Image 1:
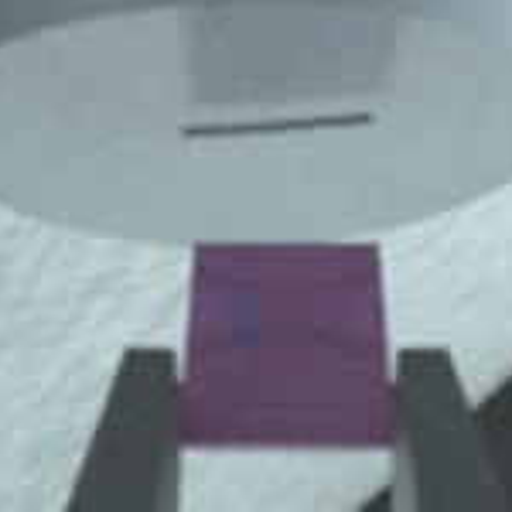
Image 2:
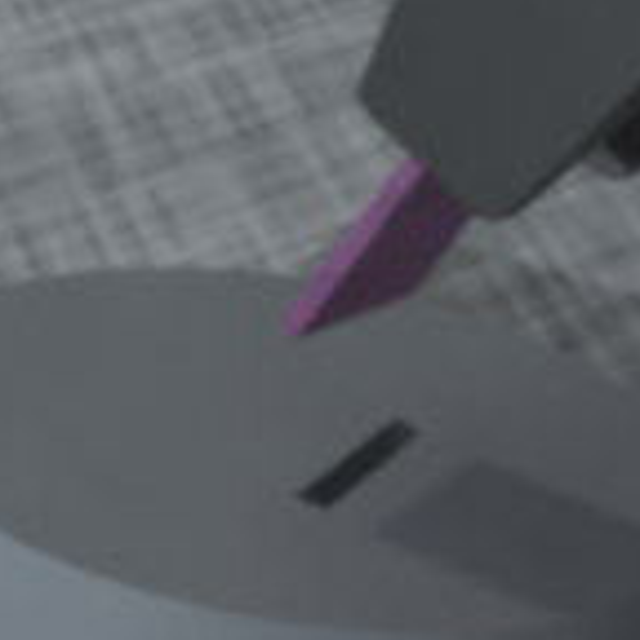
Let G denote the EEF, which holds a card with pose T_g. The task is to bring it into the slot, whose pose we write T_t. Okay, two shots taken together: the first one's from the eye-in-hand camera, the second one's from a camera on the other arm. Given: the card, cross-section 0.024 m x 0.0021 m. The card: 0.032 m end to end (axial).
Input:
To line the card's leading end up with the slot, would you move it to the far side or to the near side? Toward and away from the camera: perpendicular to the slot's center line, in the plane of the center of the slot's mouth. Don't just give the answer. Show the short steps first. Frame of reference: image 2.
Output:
Image 2: leading end at [348, 310], slot at [364, 460]
Image 1: leading end at [286, 247], slot at [276, 126]
Let g be the gap along the axis, d the offset away from image 2's camera, and s the offset to the right in image 2
s ≈ -4.3 mm
In image 2 it looks 14.7 mm out along the axis: 0.91 g + 0.42 d = 14.7
In image 1 it looks 0.7 mm across the axis (right is positive): -0.9 d - 0.44 s = 0.7
Solving: g = 15.5 mm, d = 1.3 mm
=> Near side

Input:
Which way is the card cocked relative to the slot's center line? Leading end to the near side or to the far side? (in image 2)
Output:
Far side

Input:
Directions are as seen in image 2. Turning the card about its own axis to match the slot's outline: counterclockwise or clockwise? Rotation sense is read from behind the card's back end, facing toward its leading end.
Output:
Counterclockwise

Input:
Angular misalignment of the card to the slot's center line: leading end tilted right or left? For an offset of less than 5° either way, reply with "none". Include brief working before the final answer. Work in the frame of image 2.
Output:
Leading end at [348, 310]
10 mm back along its center line: [402, 239]
If it were straight, that would be at [365, 218]
The difference has a component of 40.3 px right
At about 10.01 px/mm, that's 40.3 / 10.01 = 4.0 mm
Its back end leans asin(4.0 / 10) = 24° that way, so its leading end points left
=> Left

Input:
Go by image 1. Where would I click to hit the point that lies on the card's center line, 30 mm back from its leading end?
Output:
[286, 434]

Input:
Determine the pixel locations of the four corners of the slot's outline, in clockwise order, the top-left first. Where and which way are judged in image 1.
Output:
[177, 127], [372, 112], [373, 123], [182, 138]

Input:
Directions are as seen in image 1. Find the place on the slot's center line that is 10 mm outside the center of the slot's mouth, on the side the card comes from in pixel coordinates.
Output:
[279, 196]

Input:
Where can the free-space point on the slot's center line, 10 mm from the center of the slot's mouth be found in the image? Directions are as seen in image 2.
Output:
[380, 372]

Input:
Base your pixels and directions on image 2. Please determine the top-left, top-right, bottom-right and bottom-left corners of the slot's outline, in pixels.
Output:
[293, 497], [396, 417], [427, 427], [327, 509]

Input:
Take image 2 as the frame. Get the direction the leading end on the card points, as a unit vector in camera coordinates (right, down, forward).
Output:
[-0.55, 0.72, 0.41]

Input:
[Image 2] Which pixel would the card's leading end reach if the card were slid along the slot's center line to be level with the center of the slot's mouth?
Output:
[324, 447]

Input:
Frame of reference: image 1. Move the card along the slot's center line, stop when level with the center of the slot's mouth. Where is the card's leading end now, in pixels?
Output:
[281, 138]
